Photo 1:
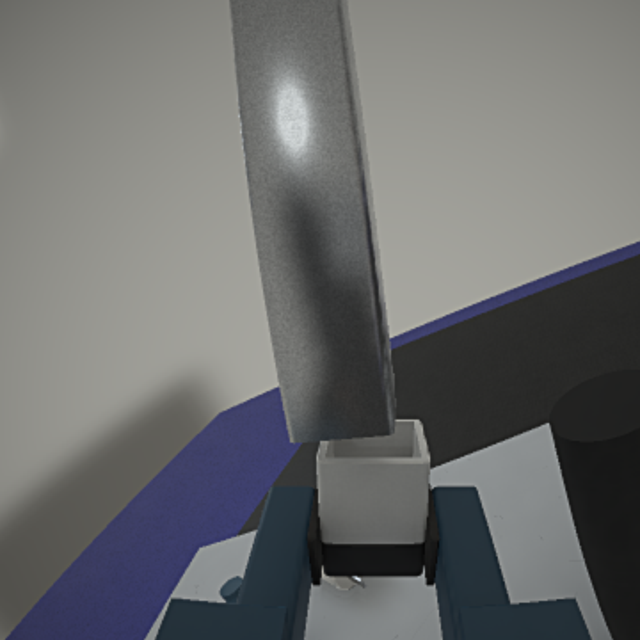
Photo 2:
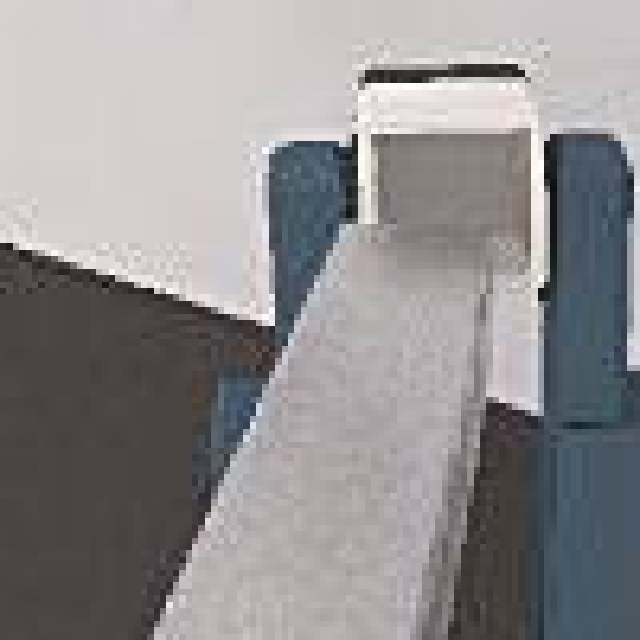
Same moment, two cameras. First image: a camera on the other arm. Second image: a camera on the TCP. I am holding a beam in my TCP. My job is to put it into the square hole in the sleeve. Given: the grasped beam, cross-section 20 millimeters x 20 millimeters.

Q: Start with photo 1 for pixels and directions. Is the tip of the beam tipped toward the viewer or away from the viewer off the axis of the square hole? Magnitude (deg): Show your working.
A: If it were straight, the beam would be seen about 68° from end-on
It's seen about 69° from end-on
Its tail end leans 69 - 68 = 1° away from the viewer, so its tip points toward the viewer
Answer: toward, 1°
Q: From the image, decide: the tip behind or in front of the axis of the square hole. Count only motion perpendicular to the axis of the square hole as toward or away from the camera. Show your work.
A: Photo 1: tip at (346, 419), square hole at (373, 438)
Photo 2: tip at (416, 300), square hole at (453, 207)
Let g be the gap along the axis, d the offset away from photo 1's camera, and s the offset to the right in photo 1
s ≈ -5.7 mm
In photo 1 it looks 3.8 mm out along the axis: 0.91 g + 0.41 d + 0.01 s = 3.8
In photo 2 it looks 11.2 mm out along the axis: 0.3 g - 0.95 d + 0.07 s = 11.2
Solving: g = 8.5 mm, d = -9.5 mm
Answer: in front
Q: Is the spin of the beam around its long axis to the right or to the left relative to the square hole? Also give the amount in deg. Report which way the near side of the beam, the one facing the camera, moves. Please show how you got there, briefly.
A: Across its tip, its midline runs from (299, 423) to (395, 415)
Matched to the square hole, that would run from (298, 424) to (395, 413)
So it's rolled about 4° to the left
Answer: left, 4°
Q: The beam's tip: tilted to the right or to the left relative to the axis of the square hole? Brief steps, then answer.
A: Tip at (346, 419)
50 mm back along its center line: (312, 167)
If it were straight, that would be at (343, 164)
The difference has a component of 31.8 px to the left
At about 5.44 px/mm, that's 31.8 / 5.44 = 5.8 mm
Its tail end leans asin(5.8 / 50) = 7° that way, so its tip points to the right
Answer: right
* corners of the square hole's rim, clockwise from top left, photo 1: (332, 421), (414, 421), (421, 457), (324, 457)
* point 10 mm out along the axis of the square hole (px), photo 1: (373, 396)
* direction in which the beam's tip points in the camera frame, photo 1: [0.12, 0.93, 0.34]
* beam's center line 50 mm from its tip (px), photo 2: (366, 471)
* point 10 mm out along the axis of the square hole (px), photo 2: (457, 230)
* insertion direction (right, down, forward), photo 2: [0.10, -0.42, 0.90]
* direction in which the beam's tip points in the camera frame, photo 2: [0.22, -0.42, 0.88]
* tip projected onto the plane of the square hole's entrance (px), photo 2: (414, 278)
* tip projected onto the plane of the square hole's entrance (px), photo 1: (347, 456)
